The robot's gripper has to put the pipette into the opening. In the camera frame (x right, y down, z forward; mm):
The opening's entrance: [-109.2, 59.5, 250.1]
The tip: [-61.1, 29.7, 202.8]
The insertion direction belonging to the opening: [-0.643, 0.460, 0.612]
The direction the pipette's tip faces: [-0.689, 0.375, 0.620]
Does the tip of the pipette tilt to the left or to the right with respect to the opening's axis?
Left
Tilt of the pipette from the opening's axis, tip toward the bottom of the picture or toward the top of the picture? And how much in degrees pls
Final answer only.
Up, 4 degrees
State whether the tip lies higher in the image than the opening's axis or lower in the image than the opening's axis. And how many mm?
Lower, 4.6 mm
